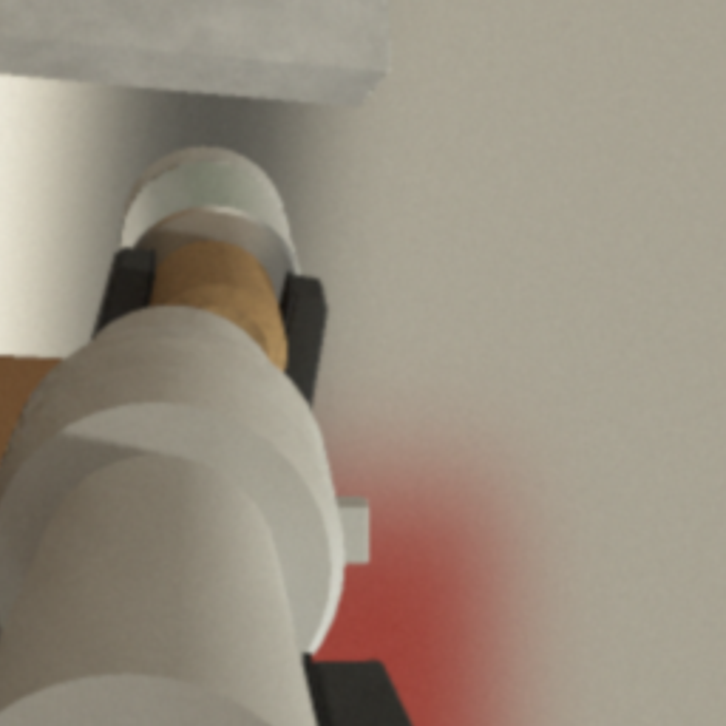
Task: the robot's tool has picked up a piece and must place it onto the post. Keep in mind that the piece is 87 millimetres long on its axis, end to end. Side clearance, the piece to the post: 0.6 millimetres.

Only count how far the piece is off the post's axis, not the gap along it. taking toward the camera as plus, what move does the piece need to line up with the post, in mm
-3 mm

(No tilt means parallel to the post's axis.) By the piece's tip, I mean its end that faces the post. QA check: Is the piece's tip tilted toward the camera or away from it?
The tip is tilted 4° away from the camera.

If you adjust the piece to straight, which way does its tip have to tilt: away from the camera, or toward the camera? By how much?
Toward the camera, 4 degrees

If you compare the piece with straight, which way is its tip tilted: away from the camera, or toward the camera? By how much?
Away from the camera, 4 degrees

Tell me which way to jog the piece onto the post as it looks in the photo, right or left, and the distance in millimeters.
Right, 5 millimeters

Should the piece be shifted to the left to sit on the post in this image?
No
